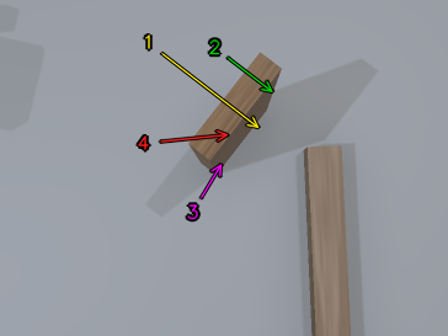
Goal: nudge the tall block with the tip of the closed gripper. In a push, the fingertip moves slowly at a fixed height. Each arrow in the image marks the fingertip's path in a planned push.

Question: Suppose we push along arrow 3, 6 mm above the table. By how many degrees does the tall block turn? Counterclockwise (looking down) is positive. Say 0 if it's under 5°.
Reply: 0
